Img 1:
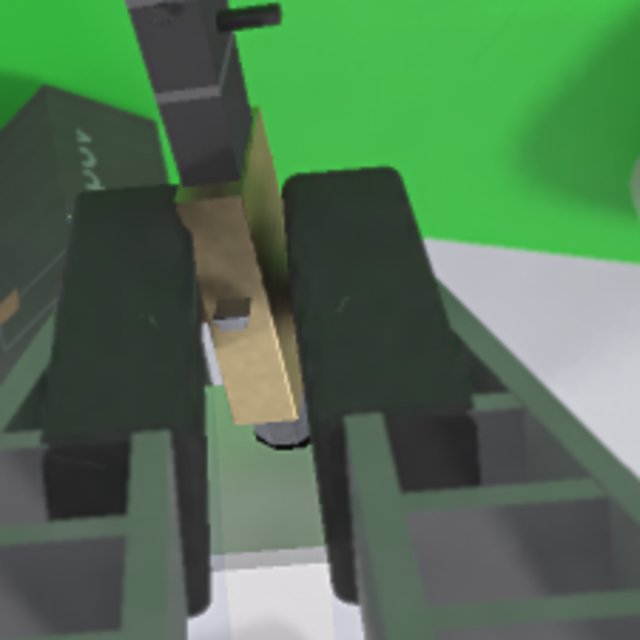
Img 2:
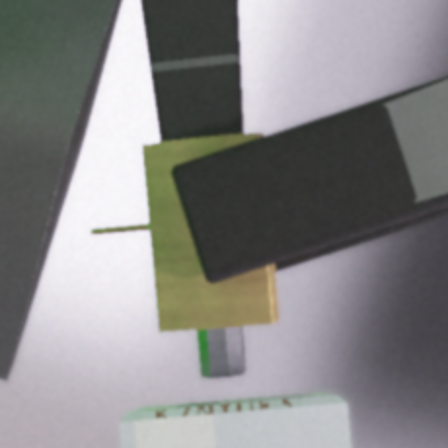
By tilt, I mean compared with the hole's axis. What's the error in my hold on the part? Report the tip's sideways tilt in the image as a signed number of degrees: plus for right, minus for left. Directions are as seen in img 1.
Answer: 8°
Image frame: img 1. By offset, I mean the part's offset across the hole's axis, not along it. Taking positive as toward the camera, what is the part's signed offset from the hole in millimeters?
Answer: +3.2 mm
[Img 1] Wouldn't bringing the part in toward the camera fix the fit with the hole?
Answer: No
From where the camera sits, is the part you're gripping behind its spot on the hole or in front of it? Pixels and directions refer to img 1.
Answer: In front
